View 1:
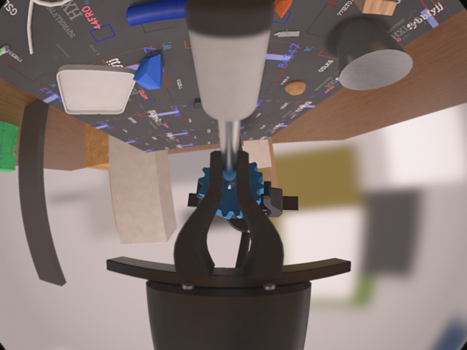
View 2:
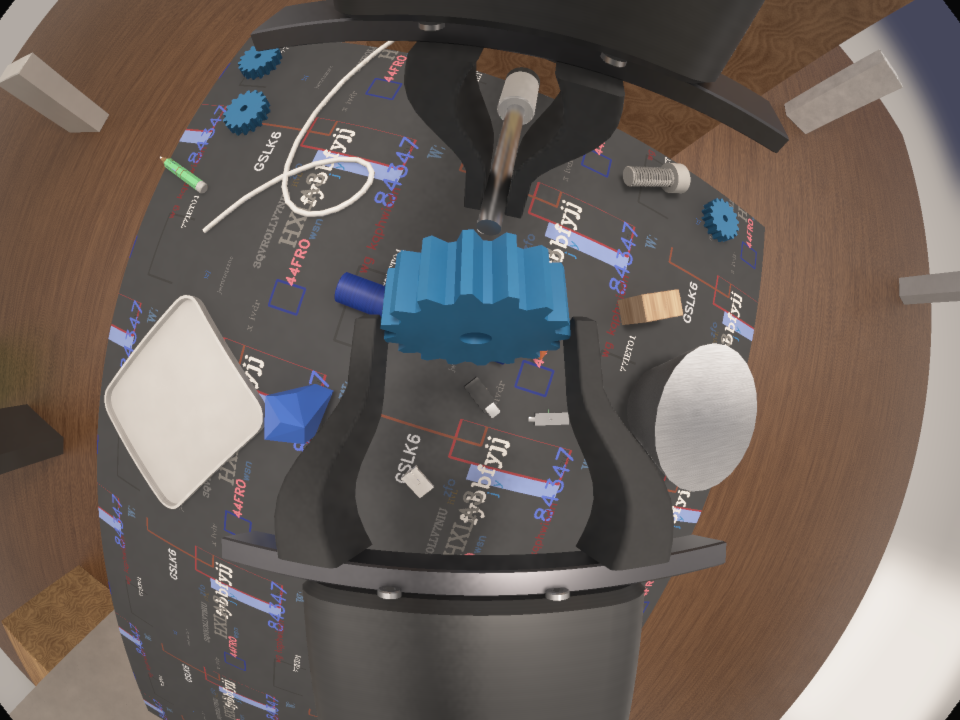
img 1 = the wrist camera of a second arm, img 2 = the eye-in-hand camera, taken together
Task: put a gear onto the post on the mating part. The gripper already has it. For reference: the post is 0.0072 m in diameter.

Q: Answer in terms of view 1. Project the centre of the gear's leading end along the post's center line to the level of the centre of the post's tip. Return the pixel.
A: (229, 174)
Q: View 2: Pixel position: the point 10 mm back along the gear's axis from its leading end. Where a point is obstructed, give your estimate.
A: (475, 318)
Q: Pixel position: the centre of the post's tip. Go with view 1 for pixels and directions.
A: (229, 174)
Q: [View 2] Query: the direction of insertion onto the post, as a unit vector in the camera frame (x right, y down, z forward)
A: [0.18, -0.94, 0.29]
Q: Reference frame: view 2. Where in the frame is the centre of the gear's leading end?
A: (476, 284)
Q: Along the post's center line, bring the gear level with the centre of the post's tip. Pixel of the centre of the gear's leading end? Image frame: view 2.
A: (488, 228)
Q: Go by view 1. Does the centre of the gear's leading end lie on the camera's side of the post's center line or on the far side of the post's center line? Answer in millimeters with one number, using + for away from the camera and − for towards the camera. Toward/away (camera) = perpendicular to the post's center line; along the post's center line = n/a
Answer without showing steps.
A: 0.4
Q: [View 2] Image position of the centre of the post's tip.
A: (488, 227)
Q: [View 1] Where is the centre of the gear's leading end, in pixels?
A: (229, 183)
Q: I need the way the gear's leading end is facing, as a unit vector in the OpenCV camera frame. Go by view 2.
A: [0.01, -0.95, 0.30]
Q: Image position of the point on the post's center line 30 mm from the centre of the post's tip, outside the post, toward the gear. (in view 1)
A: (229, 187)
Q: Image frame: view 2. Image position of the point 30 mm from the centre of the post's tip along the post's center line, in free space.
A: (468, 321)
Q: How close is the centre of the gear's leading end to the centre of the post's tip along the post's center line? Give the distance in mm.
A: 18.9 mm
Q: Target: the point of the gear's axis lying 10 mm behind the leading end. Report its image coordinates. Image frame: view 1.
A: (232, 186)
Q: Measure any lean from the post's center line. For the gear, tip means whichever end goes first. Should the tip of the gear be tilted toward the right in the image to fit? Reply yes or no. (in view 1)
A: yes
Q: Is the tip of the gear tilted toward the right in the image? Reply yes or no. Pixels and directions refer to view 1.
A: no
